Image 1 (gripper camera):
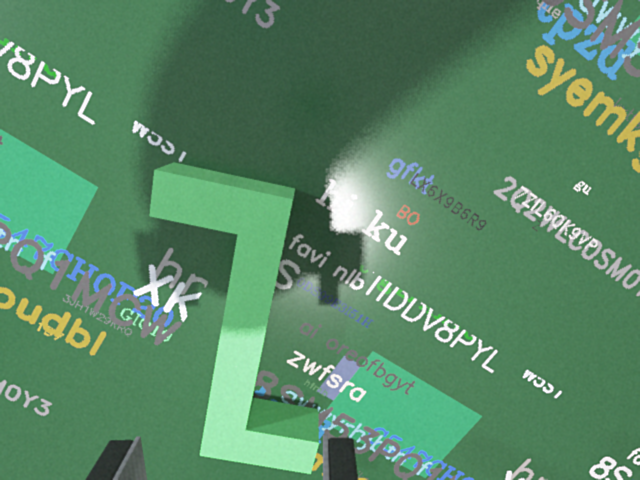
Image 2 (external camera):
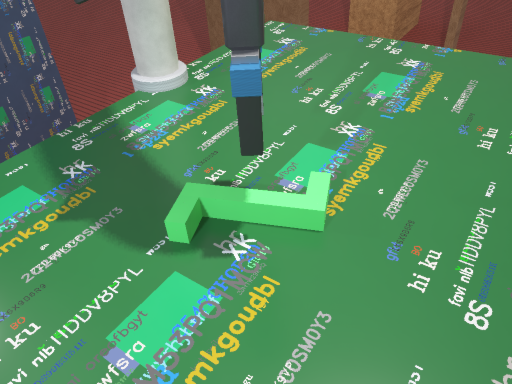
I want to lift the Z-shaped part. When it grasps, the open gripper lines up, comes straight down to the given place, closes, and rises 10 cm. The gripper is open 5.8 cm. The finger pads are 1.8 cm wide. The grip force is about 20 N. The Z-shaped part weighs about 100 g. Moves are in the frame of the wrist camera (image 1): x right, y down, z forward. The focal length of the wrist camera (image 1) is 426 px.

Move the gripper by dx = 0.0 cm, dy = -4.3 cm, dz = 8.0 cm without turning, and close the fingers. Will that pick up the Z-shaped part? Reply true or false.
true

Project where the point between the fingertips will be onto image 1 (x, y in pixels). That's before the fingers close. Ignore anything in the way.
(266, 295)

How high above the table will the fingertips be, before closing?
0.3 cm

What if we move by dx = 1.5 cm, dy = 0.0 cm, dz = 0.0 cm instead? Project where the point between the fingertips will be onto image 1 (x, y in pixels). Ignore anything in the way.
(280, 457)

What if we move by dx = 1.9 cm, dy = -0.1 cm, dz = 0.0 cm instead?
(291, 454)

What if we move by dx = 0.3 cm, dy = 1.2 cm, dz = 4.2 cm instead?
(260, 434)

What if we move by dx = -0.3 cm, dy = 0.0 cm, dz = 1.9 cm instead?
(236, 432)
